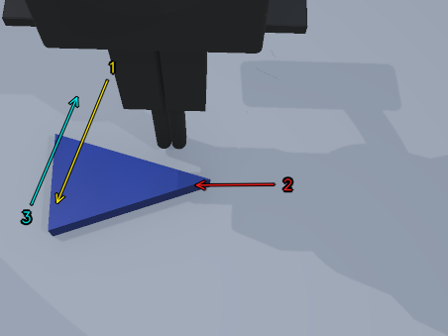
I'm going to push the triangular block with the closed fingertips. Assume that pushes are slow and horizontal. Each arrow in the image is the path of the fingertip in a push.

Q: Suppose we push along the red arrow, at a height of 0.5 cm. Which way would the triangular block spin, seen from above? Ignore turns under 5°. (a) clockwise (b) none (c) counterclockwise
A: b
